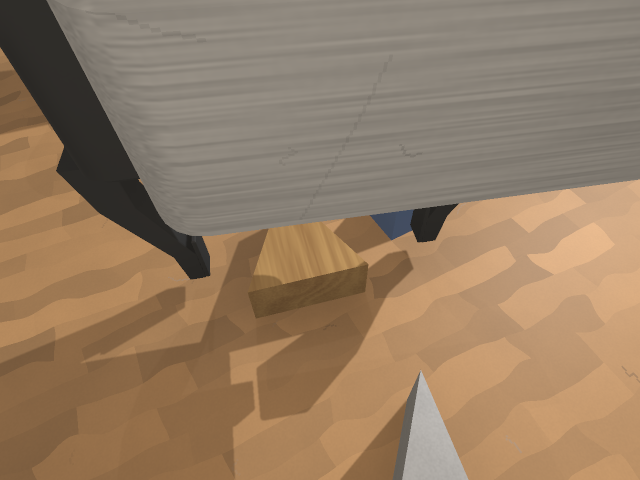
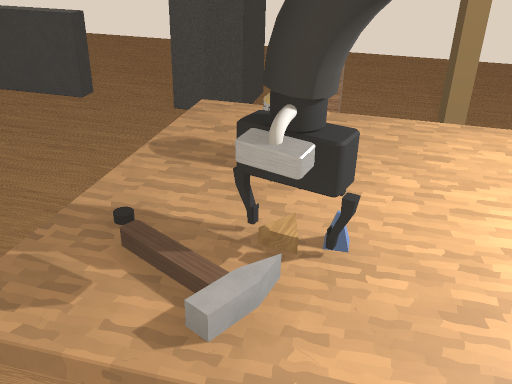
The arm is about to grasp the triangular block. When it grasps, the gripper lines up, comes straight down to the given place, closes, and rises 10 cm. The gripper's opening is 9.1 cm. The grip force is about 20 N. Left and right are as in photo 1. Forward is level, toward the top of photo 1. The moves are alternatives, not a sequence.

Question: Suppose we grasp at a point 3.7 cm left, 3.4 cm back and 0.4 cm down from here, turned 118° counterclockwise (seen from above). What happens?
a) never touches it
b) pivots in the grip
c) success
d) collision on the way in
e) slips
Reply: a

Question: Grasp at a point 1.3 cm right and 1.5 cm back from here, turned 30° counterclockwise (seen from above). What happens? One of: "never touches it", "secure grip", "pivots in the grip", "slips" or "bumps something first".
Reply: bumps something first

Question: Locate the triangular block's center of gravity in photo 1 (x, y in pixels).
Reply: [300, 258]

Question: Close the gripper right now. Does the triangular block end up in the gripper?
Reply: Yes.

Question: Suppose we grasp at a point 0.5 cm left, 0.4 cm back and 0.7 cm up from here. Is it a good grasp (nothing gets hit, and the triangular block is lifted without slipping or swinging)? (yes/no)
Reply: yes

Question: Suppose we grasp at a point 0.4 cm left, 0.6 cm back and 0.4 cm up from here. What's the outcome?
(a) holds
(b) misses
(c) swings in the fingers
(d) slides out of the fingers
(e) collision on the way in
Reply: a

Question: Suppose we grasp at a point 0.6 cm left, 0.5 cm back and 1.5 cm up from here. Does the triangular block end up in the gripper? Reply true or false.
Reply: false

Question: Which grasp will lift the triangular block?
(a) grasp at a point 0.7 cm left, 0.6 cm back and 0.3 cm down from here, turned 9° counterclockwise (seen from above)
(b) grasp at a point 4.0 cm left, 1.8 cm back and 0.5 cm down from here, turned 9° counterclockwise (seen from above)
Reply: (a)

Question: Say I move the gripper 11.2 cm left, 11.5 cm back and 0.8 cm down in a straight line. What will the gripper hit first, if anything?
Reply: The triangular block
